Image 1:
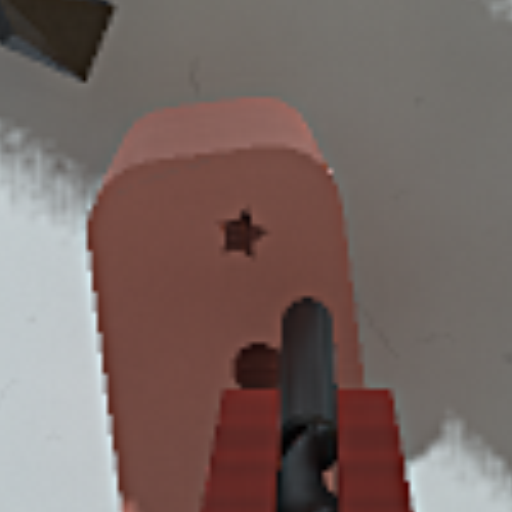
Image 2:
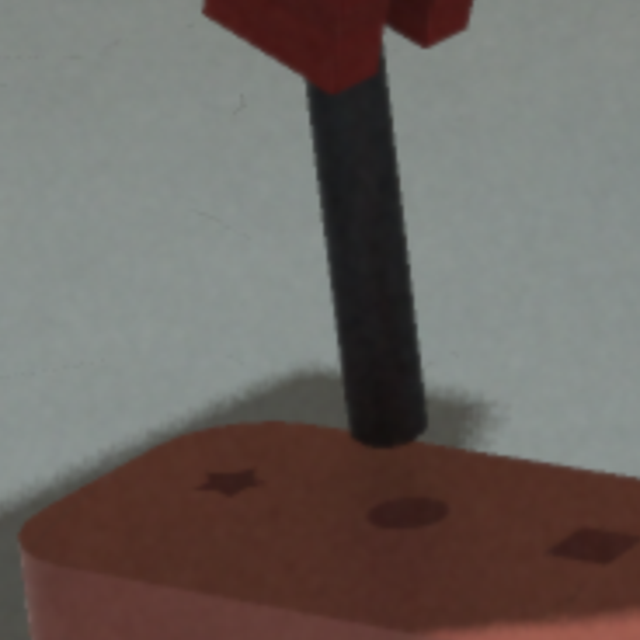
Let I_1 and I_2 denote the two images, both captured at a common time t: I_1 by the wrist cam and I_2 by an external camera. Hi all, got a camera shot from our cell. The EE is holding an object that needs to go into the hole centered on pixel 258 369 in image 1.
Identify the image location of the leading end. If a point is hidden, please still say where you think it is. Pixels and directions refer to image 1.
(307, 321)
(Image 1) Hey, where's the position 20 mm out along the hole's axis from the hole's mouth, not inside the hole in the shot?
(264, 439)
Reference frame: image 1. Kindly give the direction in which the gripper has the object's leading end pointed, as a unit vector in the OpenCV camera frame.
[0.00, -0.04, 1.00]
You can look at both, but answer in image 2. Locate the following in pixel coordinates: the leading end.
(389, 434)
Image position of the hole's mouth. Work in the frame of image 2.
(407, 513)
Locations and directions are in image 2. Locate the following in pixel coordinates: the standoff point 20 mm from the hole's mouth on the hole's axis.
(383, 248)
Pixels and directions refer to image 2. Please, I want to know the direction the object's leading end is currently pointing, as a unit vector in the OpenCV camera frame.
[0.08, 0.92, 0.39]
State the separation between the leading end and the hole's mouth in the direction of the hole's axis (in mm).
2.9
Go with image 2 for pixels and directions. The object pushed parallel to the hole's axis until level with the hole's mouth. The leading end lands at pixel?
(393, 472)
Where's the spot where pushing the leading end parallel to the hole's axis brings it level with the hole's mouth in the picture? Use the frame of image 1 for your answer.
(305, 313)
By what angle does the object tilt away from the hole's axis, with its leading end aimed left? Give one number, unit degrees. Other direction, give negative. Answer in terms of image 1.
-4
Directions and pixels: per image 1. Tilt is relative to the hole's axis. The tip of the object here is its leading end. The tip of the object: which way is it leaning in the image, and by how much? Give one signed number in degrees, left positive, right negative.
-4°
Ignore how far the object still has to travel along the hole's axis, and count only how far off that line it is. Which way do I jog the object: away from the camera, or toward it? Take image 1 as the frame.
away
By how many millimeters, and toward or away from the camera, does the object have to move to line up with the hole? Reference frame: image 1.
5.4 mm away from the camera.
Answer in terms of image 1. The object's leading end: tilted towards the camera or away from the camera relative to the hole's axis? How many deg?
1° towards
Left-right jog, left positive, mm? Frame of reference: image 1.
6.4 mm
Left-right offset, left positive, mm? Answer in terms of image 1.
-6.4 mm
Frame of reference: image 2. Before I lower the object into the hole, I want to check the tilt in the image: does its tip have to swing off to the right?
No
